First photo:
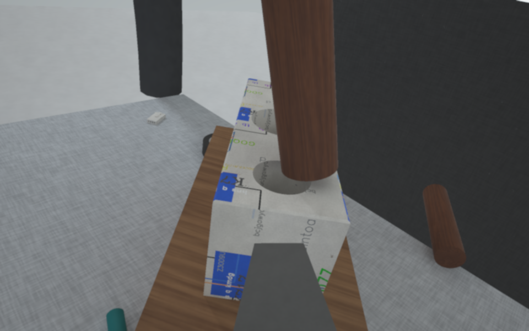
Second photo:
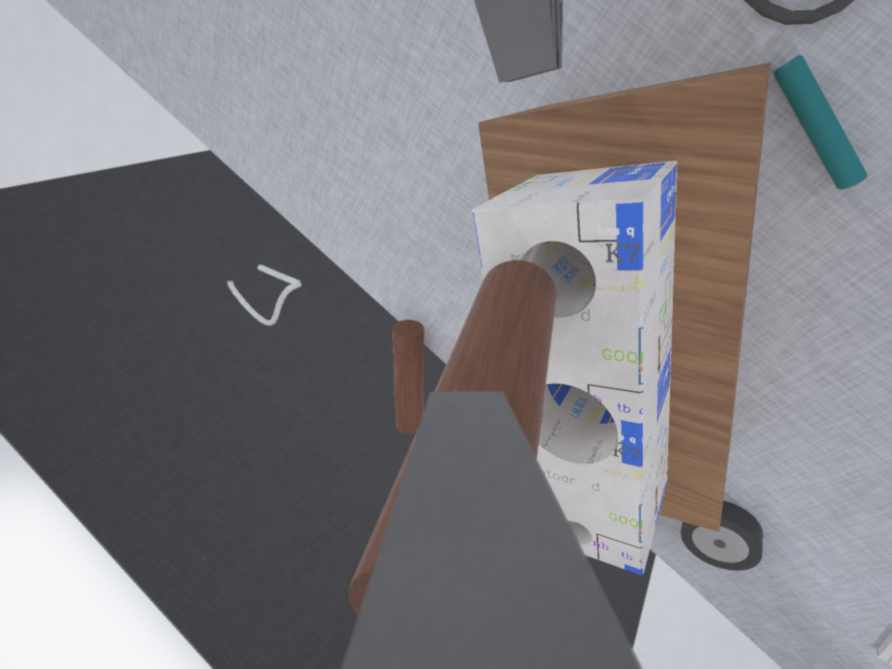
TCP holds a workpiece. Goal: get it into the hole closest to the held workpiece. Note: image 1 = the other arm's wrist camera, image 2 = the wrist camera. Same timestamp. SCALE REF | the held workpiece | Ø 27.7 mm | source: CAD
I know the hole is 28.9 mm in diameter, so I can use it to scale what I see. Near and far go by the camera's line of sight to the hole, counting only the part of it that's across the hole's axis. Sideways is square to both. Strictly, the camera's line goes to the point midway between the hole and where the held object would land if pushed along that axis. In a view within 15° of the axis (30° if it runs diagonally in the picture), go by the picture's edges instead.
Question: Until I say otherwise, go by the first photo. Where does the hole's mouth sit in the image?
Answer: (282, 176)
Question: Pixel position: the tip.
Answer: (309, 166)
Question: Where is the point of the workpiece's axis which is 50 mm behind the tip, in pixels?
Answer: (301, 62)
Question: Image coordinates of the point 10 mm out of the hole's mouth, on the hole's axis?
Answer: (286, 158)
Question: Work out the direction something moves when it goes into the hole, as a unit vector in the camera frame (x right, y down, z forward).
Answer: [-0.16, 0.84, 0.52]
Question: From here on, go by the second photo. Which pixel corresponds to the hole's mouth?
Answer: (555, 280)
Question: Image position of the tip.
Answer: (517, 295)
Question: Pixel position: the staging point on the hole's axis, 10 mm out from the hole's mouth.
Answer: (544, 291)
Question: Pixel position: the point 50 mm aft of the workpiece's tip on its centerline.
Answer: (495, 377)
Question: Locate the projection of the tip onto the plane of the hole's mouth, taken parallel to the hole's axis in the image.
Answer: (523, 289)
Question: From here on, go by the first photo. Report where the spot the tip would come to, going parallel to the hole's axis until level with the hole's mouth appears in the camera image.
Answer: (306, 175)
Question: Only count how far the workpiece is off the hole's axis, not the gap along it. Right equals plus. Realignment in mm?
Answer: -11.7 mm
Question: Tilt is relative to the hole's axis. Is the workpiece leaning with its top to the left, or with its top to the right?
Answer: Top to the left
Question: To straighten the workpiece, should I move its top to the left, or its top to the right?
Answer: Top to the right
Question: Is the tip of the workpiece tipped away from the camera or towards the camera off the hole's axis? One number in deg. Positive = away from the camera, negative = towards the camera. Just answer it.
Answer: -1
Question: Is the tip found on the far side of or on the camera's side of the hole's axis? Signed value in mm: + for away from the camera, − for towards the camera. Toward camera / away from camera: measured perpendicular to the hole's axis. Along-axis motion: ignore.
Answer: 6.1
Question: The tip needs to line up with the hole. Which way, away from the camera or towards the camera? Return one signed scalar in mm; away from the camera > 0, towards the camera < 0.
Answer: -6.1
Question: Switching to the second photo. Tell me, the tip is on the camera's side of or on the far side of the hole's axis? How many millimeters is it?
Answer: Far side, 11.9 mm
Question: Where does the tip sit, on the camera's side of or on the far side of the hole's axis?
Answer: Far side
